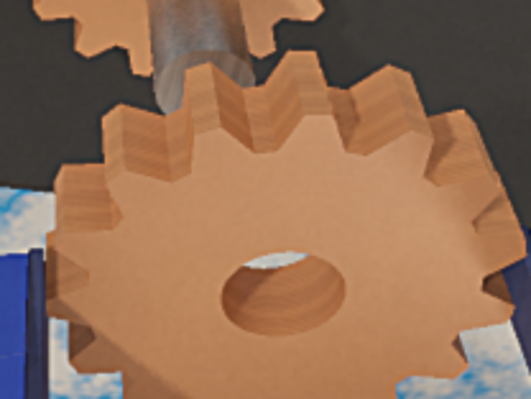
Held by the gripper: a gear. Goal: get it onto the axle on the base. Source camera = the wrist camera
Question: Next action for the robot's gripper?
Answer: Move the gear 0.43 cm to the left and 0.10 cm nearer to the camera. Then push it straight on.
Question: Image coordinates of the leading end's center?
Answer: (270, 227)
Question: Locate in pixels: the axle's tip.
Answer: (205, 89)
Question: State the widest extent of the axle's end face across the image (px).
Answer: 101
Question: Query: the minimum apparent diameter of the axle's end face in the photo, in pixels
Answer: 76
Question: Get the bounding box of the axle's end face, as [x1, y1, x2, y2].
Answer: [155, 49, 255, 127]
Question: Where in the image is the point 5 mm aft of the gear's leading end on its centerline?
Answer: (277, 265)
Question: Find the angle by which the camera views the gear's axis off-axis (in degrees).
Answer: 47
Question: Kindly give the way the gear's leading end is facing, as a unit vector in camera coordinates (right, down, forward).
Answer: [0.00, -0.60, 0.80]
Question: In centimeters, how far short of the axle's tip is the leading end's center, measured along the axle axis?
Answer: 2.17 cm
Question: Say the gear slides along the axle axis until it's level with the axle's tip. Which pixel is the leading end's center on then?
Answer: (243, 89)
